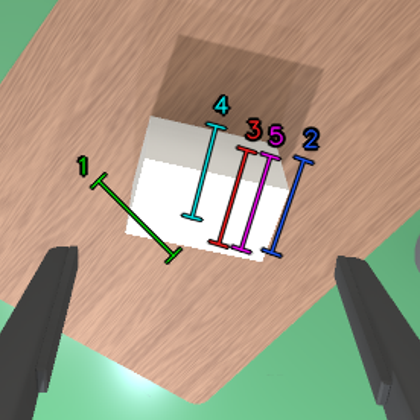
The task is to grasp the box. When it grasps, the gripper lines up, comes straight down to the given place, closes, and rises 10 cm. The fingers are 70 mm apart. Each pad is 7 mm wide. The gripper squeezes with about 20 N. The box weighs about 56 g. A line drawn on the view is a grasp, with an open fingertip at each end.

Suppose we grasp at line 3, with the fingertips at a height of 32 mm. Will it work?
Yes
